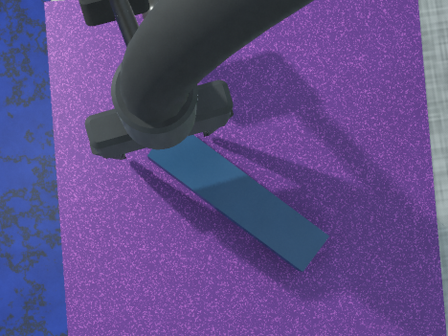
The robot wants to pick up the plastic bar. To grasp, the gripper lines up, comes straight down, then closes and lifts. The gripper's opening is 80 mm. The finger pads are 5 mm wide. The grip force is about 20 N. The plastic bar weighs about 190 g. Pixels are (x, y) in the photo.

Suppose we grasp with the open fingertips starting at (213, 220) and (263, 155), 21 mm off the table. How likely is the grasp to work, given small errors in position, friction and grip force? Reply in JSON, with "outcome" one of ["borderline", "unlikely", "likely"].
{"outcome": "likely"}
